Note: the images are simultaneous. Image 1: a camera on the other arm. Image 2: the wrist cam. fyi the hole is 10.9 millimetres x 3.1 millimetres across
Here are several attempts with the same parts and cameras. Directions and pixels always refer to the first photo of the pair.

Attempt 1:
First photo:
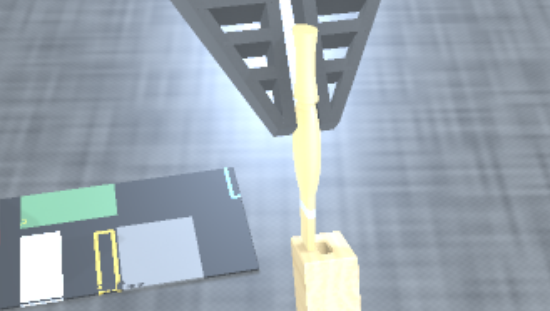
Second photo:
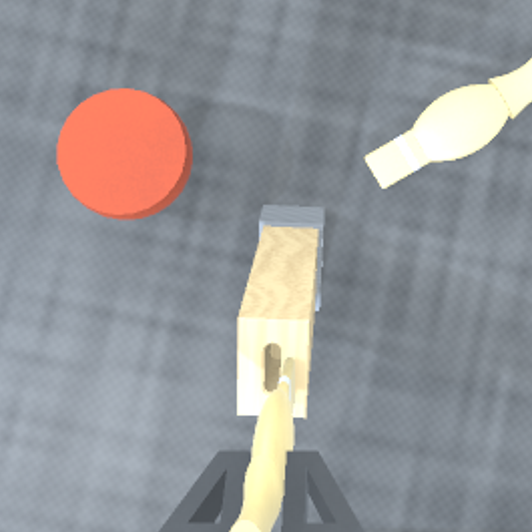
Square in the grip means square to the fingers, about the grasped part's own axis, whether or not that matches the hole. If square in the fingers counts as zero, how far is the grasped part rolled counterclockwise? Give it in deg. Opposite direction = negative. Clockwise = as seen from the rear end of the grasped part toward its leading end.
-0.1
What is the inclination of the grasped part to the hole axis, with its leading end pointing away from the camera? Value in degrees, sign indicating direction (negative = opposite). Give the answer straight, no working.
5.0
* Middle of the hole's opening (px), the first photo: [322, 246]
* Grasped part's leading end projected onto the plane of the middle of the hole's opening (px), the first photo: [308, 245]

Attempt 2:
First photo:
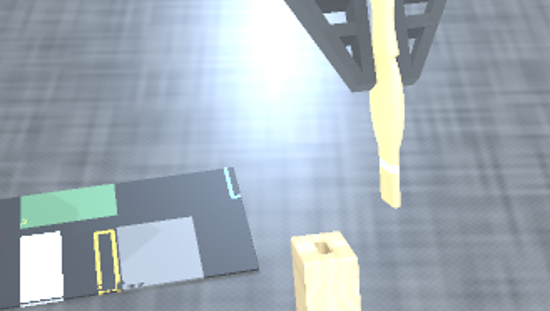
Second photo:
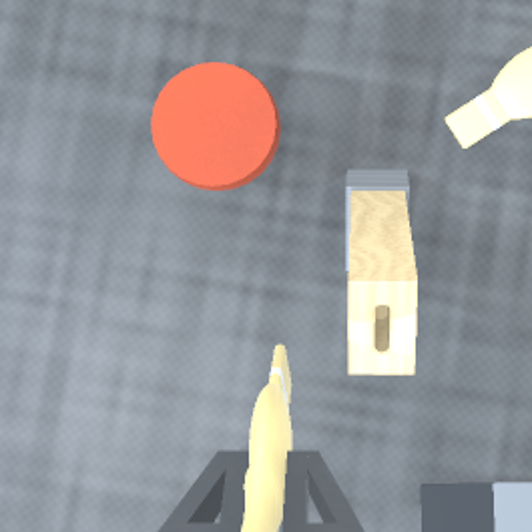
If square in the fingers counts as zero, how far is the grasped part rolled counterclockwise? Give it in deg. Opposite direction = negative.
7.8
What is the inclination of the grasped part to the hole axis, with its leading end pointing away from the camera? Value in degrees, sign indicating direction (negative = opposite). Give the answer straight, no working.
3.0
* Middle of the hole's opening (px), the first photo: [322, 246]
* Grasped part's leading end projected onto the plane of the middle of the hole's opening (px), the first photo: [391, 233]

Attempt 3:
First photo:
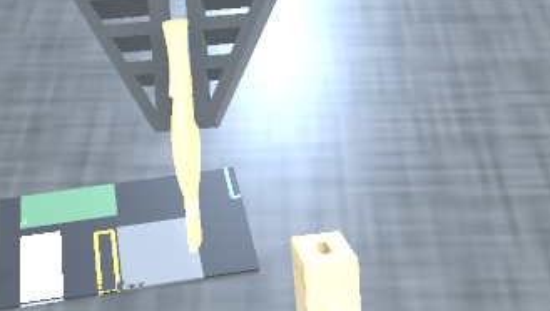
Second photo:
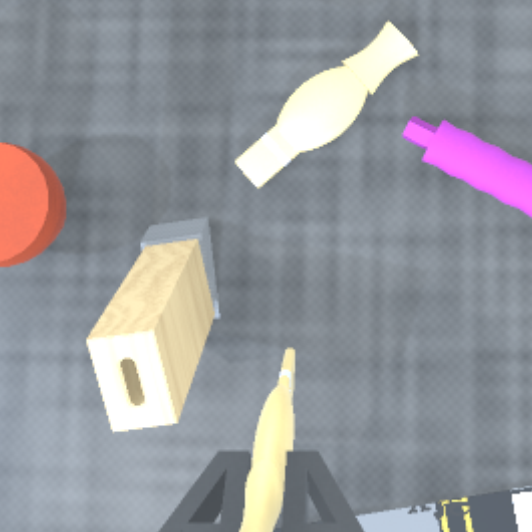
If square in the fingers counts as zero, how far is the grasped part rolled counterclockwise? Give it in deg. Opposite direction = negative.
-3.4
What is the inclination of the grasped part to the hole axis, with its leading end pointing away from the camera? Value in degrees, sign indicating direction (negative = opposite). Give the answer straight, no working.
1.5
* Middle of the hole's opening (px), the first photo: [322, 246]
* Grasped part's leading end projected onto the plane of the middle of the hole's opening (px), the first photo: [197, 263]
